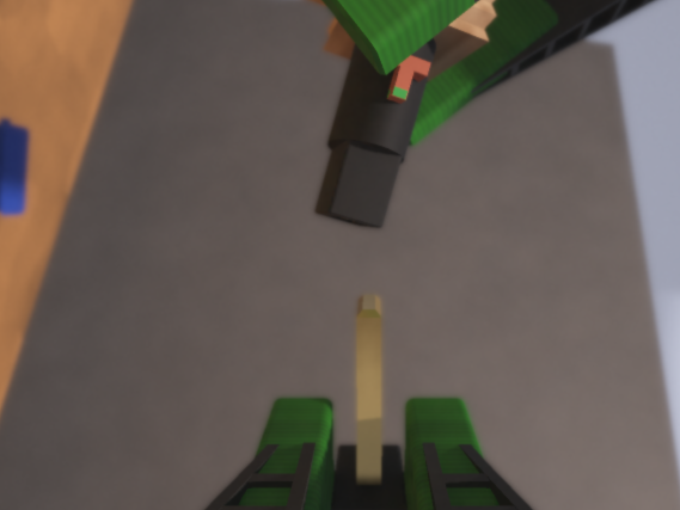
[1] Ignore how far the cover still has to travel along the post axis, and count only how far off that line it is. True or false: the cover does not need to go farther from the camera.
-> True
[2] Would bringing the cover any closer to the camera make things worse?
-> No
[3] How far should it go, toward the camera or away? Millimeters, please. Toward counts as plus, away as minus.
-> +2.7 mm
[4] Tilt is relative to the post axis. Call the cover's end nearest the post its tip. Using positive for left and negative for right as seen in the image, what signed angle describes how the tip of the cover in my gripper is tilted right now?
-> 16°
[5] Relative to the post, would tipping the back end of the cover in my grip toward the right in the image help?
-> No
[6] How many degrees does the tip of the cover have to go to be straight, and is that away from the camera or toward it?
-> 10°, away from the camera
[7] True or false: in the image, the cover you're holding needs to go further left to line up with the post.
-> False
